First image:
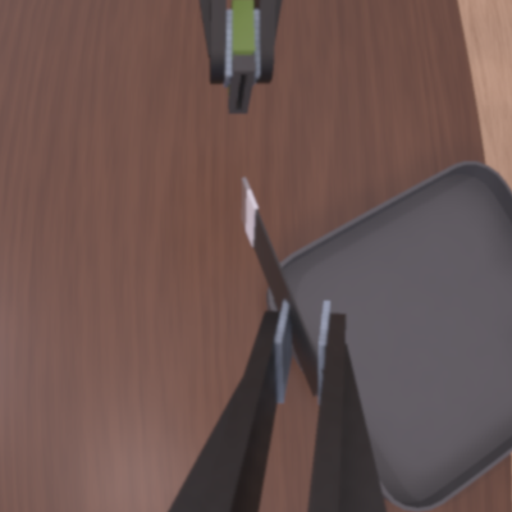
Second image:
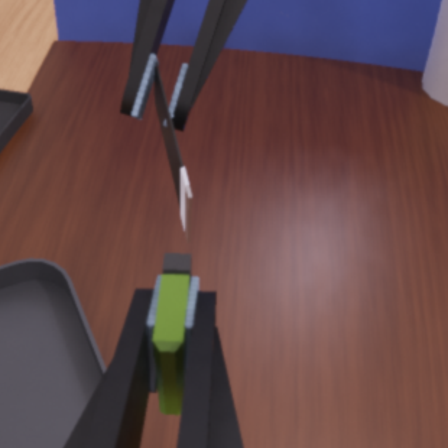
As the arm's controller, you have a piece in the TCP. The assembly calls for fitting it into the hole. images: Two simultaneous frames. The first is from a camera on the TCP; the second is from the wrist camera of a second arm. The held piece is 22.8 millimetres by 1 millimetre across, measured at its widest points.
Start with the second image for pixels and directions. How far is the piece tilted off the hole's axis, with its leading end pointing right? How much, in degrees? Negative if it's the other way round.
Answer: 17
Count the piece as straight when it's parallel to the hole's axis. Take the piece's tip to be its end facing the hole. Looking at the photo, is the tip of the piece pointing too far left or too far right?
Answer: It's pointing too far right.
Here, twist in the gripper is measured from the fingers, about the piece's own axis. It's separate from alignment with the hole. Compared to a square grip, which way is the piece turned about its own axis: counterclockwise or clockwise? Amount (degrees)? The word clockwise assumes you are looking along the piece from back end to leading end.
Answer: Clockwise, 10°
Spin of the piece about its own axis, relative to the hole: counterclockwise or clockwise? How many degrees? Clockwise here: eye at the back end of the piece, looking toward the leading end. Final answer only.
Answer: Counterclockwise, 1°
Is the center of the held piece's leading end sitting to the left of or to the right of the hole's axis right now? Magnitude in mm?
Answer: Right, 0.6 mm
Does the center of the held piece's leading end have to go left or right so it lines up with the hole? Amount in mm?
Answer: Left, 0.6 mm
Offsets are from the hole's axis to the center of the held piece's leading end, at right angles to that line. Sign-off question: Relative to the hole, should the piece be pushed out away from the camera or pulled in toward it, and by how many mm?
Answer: In toward the camera, 4.8 mm
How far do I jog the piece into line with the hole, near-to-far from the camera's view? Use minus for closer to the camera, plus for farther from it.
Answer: -4.8 mm
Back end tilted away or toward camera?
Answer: toward
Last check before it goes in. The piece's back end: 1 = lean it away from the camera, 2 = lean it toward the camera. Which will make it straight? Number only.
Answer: 1
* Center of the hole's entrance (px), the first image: (241, 93)
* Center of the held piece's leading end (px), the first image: (243, 199)
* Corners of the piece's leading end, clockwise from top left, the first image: (241, 178), (245, 177), (244, 218), (241, 219)
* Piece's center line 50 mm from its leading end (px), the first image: (309, 364)
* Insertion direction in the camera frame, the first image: [-0.07, -0.99, 0.08]
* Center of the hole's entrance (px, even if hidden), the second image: (179, 294)
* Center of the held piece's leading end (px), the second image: (189, 221)
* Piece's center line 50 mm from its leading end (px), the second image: (157, 92)
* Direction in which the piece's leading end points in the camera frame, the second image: [0.20, 0.88, -0.43]
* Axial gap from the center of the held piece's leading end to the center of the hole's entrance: 30.5 mm
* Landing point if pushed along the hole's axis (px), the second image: (180, 307)
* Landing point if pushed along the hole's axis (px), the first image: (239, 101)
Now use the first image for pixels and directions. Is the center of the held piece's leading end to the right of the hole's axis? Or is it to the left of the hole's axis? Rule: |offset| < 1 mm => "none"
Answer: none
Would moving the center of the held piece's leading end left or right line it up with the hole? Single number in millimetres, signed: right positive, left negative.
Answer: 0.5
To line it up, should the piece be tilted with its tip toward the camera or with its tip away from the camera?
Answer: Tilt it 13° with its tip toward the camera.
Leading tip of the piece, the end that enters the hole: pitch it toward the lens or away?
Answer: Toward the lens
